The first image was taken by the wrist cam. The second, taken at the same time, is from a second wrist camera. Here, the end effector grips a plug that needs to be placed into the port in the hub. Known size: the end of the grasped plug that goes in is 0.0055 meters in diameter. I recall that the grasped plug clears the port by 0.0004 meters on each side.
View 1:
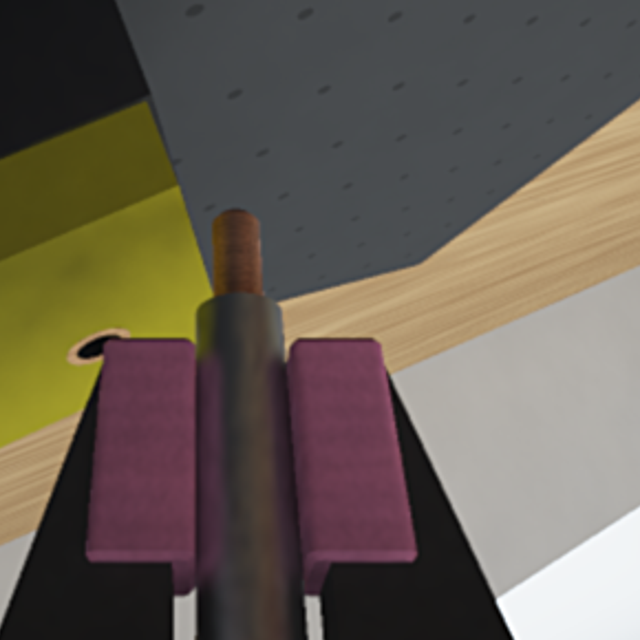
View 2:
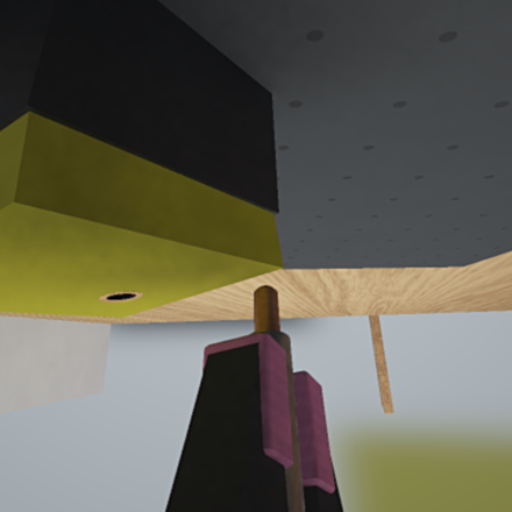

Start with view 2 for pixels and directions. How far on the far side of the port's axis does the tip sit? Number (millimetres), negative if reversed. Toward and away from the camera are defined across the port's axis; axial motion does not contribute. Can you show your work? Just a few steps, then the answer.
View 2: tip at (265, 289), port at (121, 296)
View 1: tip at (235, 217), port at (99, 346)
Let g be the gap along the axis, d the offset away from view 2's camera, and s the offset to the right in view 2
s ≈ 31.2 mm
In view 2 it looks 1.4 mm out along the axis: 0.98 g + 0.2 d - 0.03 s = 1.4
In view 1 it looks 18.8 mm across the axis (right is positive): 0.84 d + 0.54 s = 18.8
Solving: g = 1.9 mm, d = 2.3 mm
=> +2.3
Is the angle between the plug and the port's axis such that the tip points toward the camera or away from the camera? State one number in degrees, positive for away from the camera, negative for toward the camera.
+18
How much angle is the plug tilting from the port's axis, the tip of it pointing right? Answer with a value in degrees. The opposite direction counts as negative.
+9
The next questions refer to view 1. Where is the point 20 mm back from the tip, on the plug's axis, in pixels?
(242, 407)
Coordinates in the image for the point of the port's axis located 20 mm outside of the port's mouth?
(143, 520)
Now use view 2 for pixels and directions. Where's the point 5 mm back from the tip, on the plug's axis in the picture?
(266, 311)
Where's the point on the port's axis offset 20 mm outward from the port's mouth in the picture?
(119, 410)
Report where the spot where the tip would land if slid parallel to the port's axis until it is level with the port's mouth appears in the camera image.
(264, 280)
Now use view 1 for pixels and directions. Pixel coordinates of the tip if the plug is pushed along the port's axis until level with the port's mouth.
(228, 202)
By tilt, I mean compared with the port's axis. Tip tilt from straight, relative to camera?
4° away from the camera.
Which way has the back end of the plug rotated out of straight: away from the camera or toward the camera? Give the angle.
Toward the camera, 4°
